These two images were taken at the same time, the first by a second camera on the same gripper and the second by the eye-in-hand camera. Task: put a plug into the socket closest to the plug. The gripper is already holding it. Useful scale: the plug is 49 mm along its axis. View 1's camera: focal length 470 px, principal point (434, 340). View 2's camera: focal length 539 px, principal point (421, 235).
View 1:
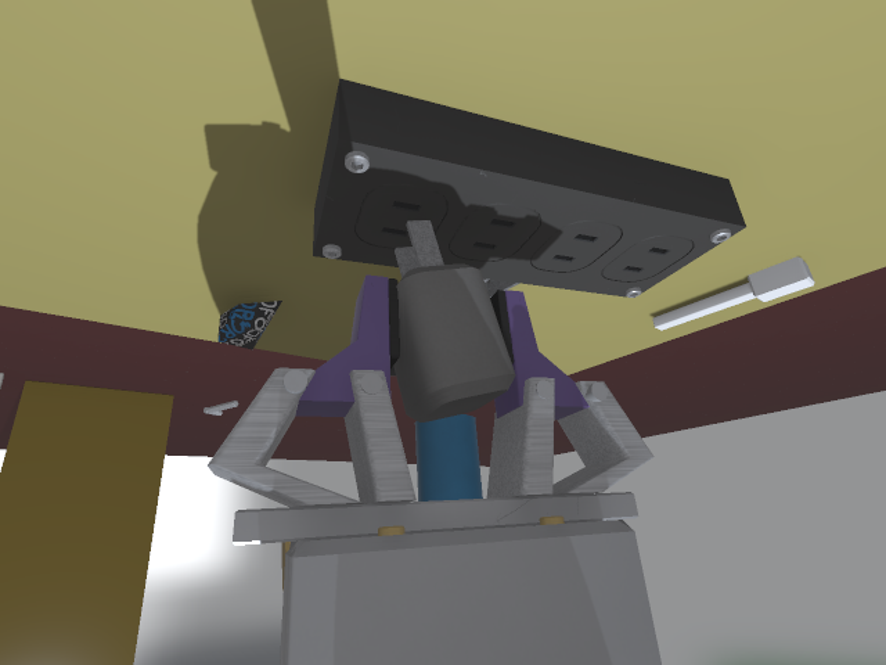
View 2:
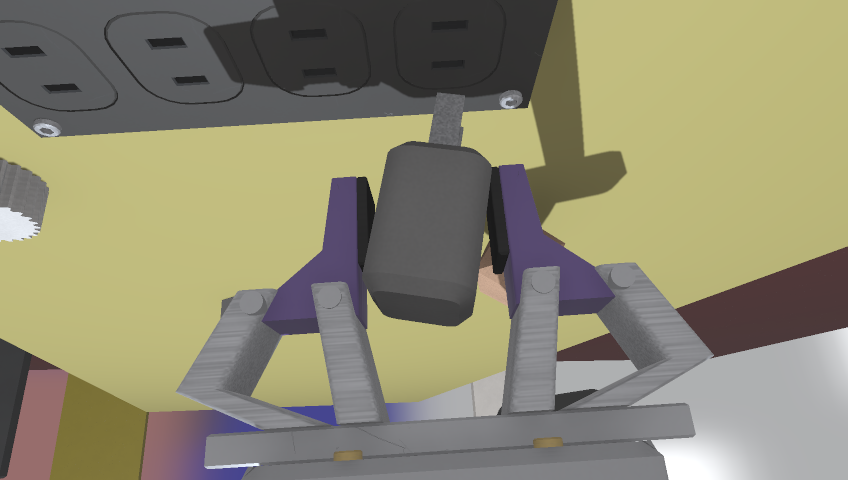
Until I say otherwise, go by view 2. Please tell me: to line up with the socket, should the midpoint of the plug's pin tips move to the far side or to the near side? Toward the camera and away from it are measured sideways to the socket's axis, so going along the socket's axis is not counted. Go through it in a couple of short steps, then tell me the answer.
View 2: tip at (451, 111), socket at (448, 46)
View 1: tip at (411, 235), socket at (400, 220)
Let g be the gap along the axis, d the offset away from view 2's camera, and s the offset to the right in view 2
s ≈ -0.9 mm
In view 2 it looks 14.4 mm out along the axis: 0.76 g + 0.65 d = 14.4
In view 1 it looks 4.0 mm out along the axis: 0.81 g - 0.58 d - 0.12 s = 4.0
Solving: g = 11.2 mm, d = 9.0 mm
So: Near side
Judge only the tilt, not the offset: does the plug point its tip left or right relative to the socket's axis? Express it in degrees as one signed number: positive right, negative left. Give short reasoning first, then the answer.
Tip at (451, 111)
30 mm back along its center line: (432, 227)
If it were straight, that would be at (462, 227)
The difference has a component of 30.1 px left
At about 4.62 px/mm, that's 30.1 / 4.62 = 6.5 mm
Its rear end leans asin(6.5 / 30) = 13° that way, so its tip points right
So: 13
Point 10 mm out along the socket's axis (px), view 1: (401, 248)
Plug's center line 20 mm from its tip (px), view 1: (430, 300)
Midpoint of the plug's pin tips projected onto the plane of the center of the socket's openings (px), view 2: (447, 72)
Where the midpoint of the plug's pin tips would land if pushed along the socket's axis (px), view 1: (409, 201)
